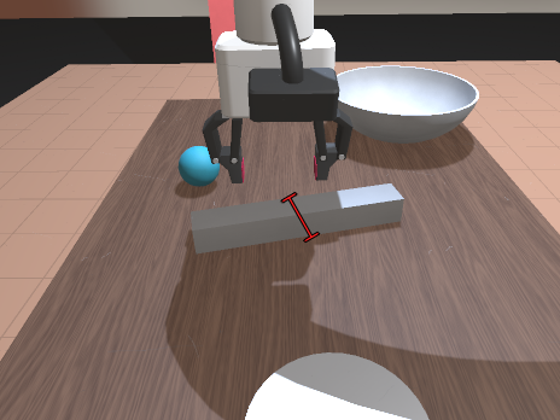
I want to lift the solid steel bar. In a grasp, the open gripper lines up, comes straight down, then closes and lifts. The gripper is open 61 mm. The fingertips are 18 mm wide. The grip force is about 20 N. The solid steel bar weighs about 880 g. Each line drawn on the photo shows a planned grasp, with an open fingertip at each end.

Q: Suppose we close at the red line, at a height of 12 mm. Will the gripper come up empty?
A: No
